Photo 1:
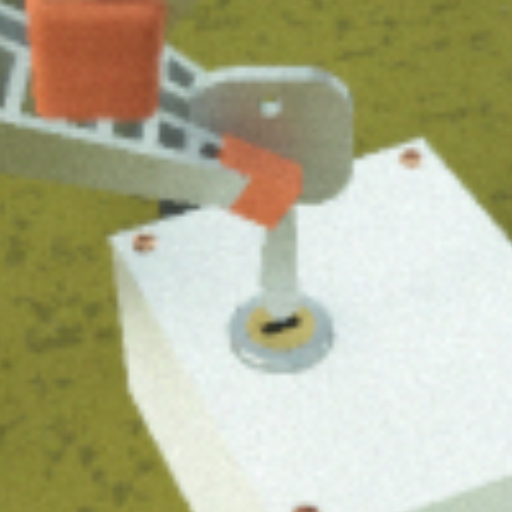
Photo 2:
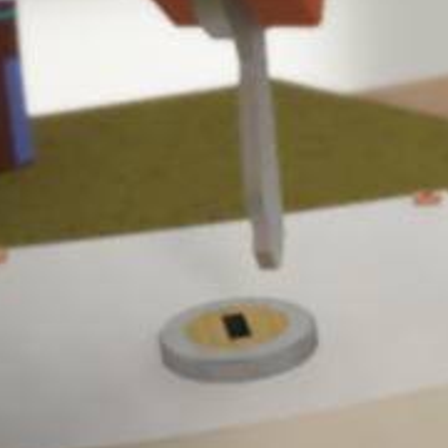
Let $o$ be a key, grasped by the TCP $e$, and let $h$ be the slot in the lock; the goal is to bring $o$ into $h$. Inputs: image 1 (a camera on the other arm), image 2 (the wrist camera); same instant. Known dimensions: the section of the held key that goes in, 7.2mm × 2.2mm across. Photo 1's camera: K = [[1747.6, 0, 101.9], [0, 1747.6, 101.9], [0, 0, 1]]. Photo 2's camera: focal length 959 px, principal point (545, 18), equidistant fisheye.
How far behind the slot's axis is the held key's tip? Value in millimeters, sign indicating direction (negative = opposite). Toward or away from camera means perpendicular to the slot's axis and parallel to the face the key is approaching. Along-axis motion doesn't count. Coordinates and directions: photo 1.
-5.5
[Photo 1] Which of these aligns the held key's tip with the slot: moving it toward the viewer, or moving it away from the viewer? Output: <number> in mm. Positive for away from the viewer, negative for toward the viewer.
5.5
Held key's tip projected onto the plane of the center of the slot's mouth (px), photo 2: (279, 326)
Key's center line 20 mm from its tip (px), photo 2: (253, 104)
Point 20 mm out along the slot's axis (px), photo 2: (216, 172)
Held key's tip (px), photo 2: (271, 266)
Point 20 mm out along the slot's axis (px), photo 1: (277, 247)
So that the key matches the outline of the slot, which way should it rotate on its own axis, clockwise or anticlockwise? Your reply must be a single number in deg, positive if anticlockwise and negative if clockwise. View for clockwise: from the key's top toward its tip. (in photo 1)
26
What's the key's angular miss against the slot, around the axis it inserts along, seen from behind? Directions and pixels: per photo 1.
26 degrees clockwise
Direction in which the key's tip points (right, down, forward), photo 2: [0.04, 0.99, 0.12]
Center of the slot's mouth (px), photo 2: (236, 326)
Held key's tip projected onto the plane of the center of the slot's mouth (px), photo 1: (281, 346)
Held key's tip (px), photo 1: (279, 315)
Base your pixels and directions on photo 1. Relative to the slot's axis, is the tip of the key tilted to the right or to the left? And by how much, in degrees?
0°
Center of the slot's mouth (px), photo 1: (280, 325)
